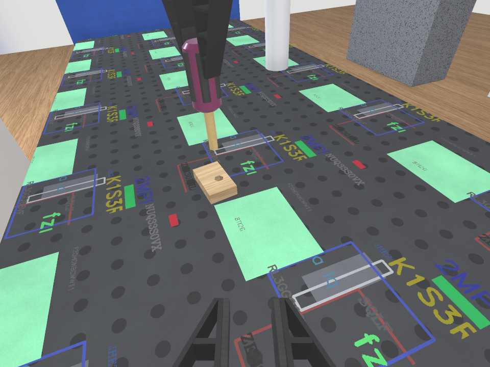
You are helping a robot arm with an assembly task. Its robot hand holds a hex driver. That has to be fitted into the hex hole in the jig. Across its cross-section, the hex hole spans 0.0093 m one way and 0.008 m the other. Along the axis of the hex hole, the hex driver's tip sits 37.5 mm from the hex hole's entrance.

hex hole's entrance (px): [218, 178]
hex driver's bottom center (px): [214, 148]
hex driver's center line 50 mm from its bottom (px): [206, 95]
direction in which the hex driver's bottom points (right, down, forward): [0.06, 0.76, 0.65]
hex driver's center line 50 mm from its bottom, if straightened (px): [206, 95]
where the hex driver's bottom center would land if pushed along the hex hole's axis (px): [218, 180]
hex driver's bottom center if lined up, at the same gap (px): [214, 146]
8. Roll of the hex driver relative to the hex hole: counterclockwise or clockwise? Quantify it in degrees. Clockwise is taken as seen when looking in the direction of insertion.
Can't tell exactly from this view: probably between 16.0° clockwise and 30.0° counterclockwise. A closer look or another angle would help.
